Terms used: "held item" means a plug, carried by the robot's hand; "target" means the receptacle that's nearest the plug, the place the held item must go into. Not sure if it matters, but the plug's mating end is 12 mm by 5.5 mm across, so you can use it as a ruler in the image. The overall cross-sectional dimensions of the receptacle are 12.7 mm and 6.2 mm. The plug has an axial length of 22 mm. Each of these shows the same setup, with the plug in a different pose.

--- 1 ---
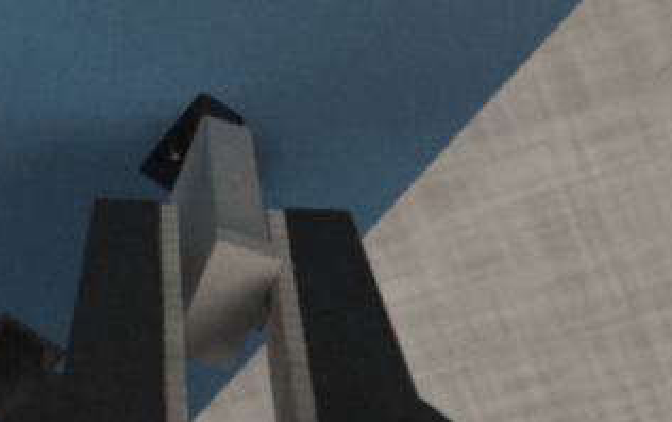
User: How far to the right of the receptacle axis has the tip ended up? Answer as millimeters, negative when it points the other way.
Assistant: +1.7
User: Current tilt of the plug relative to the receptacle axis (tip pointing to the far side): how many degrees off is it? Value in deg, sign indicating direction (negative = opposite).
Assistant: -3
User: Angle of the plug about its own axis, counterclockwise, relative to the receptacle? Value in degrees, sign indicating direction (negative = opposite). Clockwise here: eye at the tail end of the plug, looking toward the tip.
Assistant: +17
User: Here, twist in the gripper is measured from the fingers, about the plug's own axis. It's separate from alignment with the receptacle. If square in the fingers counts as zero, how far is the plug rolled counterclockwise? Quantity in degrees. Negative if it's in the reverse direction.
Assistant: -17
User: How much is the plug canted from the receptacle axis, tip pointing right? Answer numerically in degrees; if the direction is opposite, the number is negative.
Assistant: +1
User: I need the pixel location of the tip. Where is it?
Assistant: (209, 164)

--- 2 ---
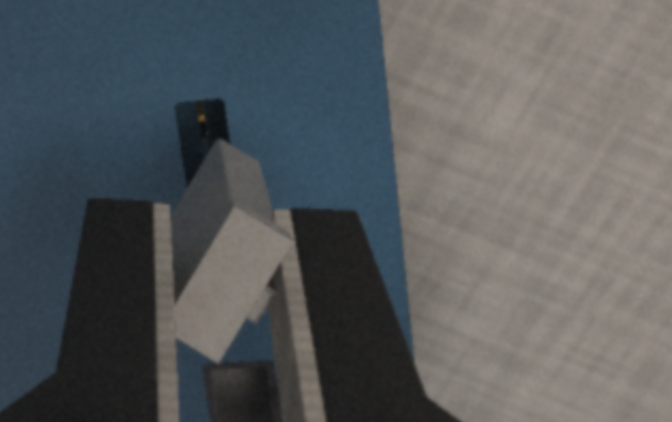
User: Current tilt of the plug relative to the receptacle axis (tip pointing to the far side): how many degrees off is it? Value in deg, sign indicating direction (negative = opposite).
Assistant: +13
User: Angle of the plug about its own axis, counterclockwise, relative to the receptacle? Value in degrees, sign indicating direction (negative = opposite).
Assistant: -38
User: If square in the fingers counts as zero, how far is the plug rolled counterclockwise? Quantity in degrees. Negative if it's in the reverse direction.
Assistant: -29
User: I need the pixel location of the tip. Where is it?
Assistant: (212, 194)

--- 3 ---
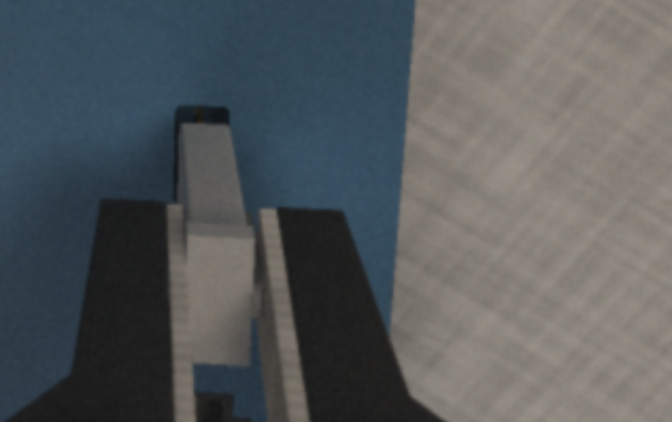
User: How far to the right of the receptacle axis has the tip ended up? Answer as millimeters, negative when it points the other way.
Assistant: 0.0
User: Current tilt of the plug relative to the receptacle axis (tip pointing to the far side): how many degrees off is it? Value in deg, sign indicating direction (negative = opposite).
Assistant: 0
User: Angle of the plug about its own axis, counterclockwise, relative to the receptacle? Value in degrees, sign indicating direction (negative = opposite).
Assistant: 0
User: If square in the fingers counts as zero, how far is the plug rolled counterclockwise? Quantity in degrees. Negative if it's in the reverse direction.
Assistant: 0
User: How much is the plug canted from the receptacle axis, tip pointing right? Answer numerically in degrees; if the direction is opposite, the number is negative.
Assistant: 0
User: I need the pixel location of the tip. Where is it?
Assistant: (203, 171)

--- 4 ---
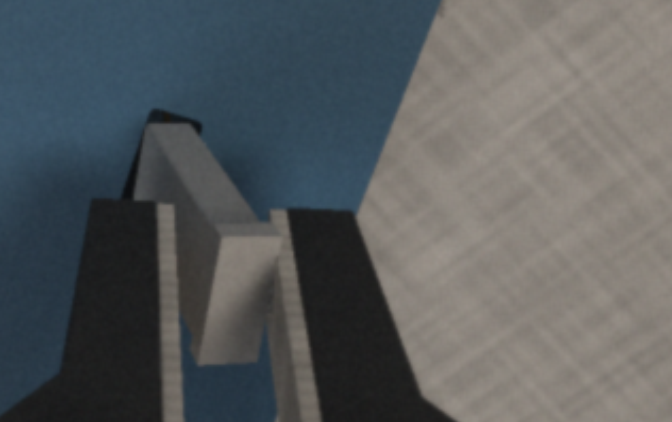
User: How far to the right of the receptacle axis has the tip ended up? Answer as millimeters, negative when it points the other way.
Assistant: -0.1
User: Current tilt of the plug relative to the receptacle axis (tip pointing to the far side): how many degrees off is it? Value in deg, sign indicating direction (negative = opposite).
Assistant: -5
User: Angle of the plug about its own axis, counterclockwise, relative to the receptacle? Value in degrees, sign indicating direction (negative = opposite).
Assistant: +9
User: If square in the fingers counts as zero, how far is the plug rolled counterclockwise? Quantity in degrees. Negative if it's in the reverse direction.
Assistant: -8
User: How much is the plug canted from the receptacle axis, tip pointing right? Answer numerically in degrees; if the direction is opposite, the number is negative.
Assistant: -17
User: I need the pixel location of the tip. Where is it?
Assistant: (160, 171)

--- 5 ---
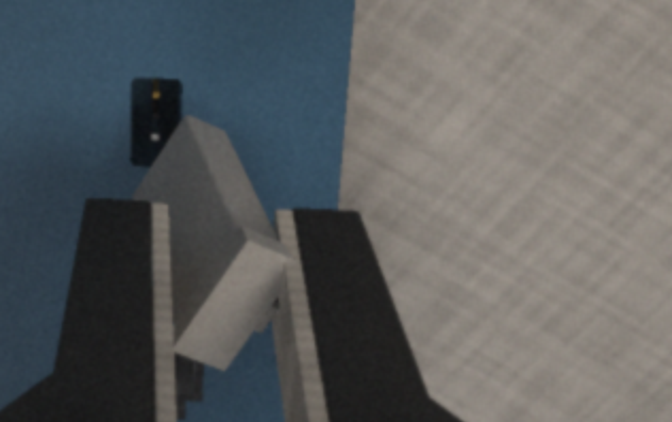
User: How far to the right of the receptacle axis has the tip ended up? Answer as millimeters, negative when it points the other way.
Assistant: +2.3
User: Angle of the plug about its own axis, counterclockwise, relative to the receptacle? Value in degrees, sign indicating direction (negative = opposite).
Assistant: -30
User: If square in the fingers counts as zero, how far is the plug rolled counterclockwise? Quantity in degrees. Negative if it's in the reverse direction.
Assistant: -30
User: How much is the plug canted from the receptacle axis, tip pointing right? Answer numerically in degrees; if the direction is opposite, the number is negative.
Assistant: -12
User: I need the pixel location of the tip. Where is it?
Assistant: (178, 163)

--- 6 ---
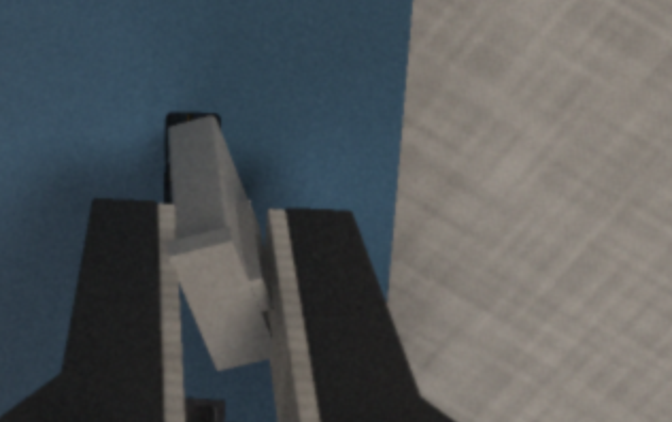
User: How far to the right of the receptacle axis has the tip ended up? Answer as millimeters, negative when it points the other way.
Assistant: +1.7
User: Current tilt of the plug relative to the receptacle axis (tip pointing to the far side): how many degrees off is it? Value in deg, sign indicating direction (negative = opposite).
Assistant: -2
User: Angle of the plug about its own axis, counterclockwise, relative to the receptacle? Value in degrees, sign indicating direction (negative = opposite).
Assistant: +21
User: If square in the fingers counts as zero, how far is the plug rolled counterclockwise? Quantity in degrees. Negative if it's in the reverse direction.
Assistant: +21
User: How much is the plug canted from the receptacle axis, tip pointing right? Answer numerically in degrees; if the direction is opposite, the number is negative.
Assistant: 0
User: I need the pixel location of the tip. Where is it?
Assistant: (207, 164)

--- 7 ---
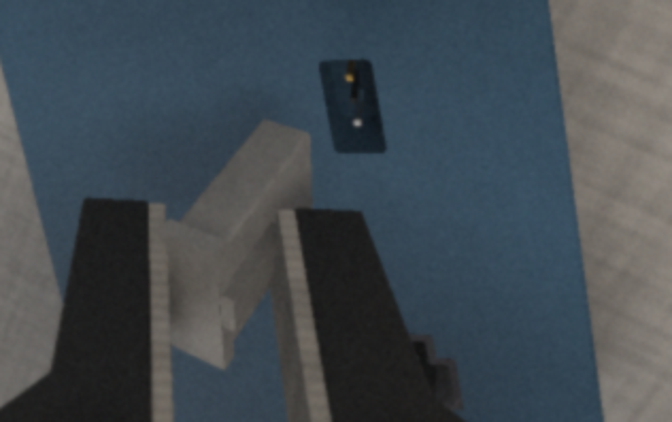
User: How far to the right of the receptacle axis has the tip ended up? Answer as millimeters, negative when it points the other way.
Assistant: -5.7
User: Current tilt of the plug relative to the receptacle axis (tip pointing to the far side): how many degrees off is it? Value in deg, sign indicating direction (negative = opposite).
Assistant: -6
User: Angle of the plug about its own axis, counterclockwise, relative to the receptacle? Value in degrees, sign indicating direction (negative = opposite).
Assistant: -9
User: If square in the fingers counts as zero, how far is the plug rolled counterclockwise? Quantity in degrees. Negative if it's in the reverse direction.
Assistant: +6
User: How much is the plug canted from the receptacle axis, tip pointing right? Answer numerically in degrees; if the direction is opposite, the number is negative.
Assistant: +17
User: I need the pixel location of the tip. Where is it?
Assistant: (288, 171)

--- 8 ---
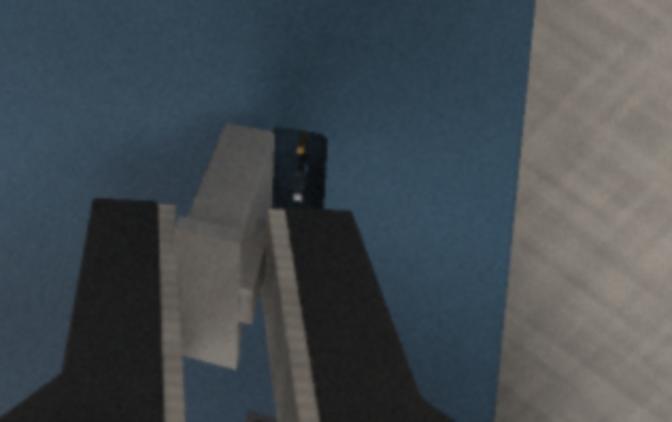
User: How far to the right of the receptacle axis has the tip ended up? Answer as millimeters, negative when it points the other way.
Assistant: -5.3
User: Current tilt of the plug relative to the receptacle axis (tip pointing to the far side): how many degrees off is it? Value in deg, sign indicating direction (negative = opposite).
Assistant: -2
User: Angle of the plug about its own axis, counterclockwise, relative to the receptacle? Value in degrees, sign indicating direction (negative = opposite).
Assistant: 0
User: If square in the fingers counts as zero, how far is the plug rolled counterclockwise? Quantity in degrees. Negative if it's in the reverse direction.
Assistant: 0
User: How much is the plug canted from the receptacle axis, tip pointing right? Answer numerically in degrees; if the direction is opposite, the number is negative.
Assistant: 0
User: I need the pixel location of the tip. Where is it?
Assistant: (247, 174)
